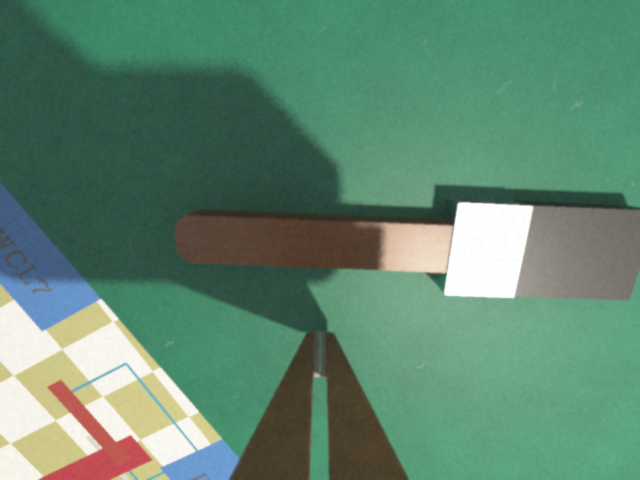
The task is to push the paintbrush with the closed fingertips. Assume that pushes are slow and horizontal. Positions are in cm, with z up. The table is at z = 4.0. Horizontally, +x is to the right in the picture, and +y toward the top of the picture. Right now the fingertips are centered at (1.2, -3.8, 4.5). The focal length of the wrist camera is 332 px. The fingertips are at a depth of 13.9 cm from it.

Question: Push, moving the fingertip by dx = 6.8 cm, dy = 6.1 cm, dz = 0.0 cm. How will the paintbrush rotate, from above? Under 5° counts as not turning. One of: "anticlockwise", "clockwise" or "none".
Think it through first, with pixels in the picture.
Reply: The push goes from (320, 337) to (504, 192).
In the picture, it goes mostly right.
The center of mass is at (437, 245).
The push's line passes through the center of mass.
Pushing right, through the center of mass, slides it with almost no turn.
Answer: none

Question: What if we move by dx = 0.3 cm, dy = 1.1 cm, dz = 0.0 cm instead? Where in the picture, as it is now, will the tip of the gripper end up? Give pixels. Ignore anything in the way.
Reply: (328, 312)
